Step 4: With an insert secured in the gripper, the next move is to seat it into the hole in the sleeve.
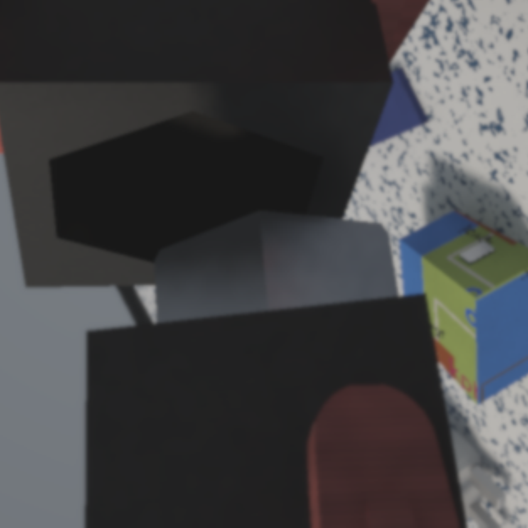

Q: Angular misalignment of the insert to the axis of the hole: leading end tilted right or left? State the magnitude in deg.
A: right, 1 degree
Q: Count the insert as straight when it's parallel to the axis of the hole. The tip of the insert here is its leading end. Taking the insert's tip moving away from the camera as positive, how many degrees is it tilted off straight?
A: -6°
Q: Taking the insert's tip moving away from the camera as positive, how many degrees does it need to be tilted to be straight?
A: 6°
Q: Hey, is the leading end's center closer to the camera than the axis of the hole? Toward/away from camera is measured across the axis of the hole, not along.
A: no
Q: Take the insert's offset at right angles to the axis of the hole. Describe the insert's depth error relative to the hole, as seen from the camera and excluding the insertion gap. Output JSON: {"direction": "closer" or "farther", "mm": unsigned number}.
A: {"direction": "farther", "mm": 9}
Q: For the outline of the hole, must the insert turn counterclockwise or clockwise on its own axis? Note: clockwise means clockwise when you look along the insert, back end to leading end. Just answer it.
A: clockwise
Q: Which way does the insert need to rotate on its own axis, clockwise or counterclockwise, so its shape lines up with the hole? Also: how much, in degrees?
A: clockwise, 15 degrees
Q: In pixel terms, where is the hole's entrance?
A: [183, 199]
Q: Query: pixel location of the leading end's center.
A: [276, 259]
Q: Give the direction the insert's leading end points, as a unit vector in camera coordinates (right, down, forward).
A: [-0.05, -0.86, 0.52]
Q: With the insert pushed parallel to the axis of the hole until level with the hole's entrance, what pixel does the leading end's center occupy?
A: [273, 229]
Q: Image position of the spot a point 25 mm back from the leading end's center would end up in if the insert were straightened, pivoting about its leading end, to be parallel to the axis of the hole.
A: [301, 479]
